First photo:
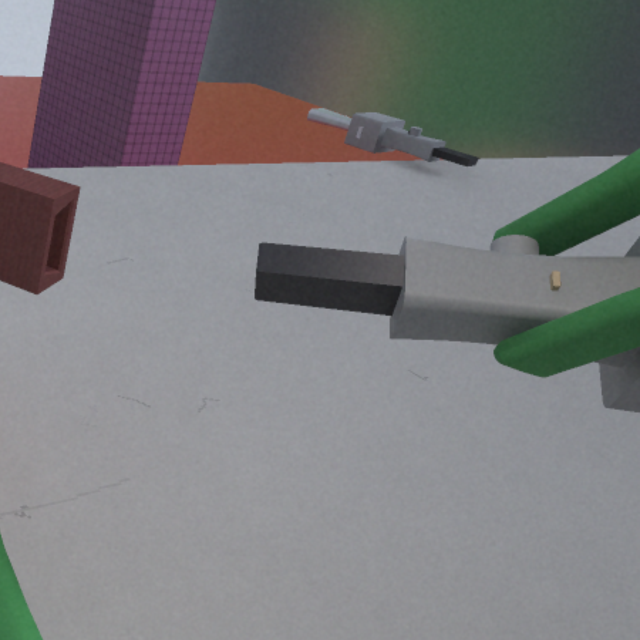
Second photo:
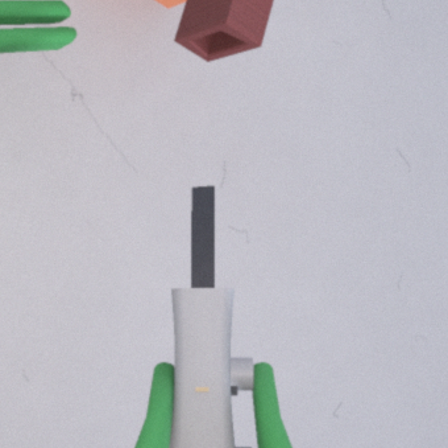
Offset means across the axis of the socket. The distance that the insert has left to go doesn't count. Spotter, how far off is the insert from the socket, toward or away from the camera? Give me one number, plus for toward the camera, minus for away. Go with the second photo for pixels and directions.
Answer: +0.7 mm
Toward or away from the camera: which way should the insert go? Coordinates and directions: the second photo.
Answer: Away from the camera
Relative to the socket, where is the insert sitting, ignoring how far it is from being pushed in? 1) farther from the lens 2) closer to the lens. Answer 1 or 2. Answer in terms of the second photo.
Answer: 2
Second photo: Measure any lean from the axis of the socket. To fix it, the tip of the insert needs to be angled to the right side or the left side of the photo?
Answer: It needs to be angled to the right side.
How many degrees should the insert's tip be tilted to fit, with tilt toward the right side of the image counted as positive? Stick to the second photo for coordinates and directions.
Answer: 15°
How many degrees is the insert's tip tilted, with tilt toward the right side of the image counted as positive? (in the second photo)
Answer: -15°
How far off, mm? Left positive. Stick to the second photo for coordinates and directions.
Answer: -5.3 mm
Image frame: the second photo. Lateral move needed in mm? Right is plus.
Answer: -5.3 mm
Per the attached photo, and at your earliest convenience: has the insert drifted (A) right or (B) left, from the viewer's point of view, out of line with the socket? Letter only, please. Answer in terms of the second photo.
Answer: A
